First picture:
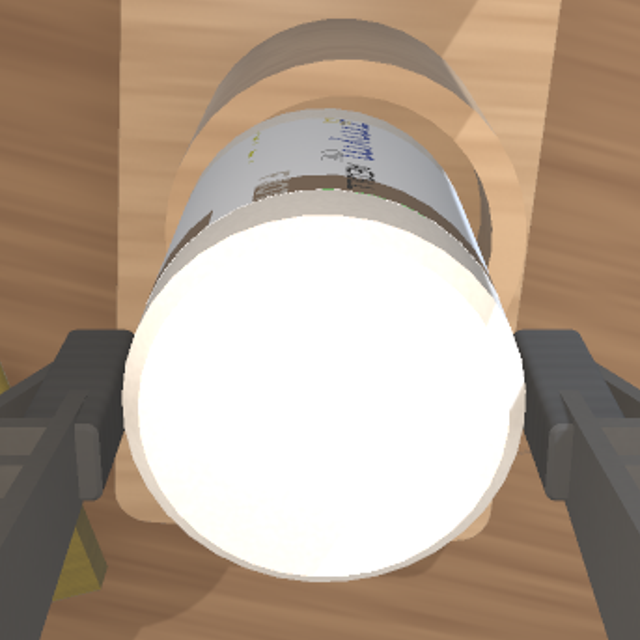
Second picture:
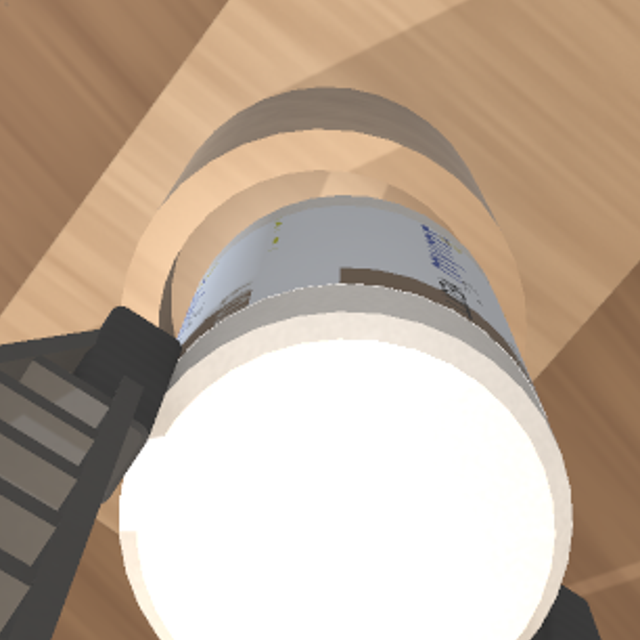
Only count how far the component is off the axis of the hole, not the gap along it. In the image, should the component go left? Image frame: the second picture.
Yes
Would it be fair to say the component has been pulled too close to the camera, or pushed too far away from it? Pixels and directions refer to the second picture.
pushed
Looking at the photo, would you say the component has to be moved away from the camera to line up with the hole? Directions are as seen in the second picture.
No
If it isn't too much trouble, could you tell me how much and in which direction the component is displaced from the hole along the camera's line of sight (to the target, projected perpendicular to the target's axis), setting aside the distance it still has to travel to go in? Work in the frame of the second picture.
1.6 mm away from the camera
